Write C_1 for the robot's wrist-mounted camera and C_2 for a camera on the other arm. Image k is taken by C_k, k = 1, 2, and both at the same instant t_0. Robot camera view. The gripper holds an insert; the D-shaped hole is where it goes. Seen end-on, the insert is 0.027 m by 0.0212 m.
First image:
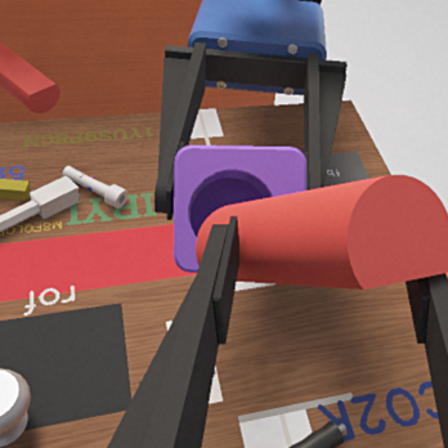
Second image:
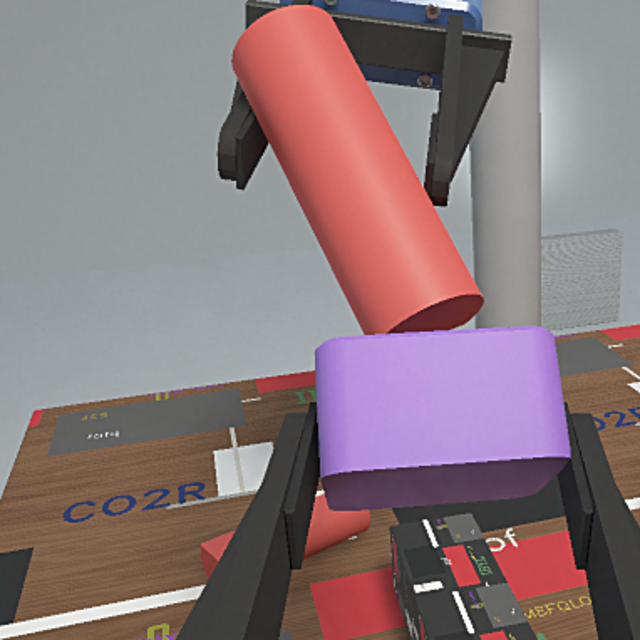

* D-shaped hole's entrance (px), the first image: [232, 213]
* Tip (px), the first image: [237, 248]
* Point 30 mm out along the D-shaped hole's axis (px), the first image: [238, 207]
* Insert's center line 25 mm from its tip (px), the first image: [276, 247]
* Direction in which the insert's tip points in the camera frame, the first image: [-0.51, 0.11, 0.86]
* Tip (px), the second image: [429, 327]
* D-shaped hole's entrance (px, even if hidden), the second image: [443, 368]
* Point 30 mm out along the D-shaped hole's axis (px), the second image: [430, 234]
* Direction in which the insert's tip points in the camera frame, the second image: [0.44, 0.87, -0.23]
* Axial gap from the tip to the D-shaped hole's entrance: 13.6 mm
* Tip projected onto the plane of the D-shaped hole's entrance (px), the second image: [434, 386]
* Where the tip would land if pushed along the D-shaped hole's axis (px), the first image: [235, 249]
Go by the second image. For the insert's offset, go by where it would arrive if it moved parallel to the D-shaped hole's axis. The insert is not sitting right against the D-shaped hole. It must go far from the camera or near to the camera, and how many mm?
Near to the camera, by 11.5 mm.
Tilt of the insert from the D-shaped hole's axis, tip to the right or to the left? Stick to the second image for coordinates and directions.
Right
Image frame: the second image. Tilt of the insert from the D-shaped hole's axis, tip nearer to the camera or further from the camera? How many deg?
3° further
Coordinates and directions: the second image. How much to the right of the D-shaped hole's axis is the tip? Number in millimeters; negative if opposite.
-2.1
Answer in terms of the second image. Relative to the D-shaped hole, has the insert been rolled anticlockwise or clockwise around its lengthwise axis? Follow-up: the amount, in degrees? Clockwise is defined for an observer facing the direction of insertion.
7° anticlockwise
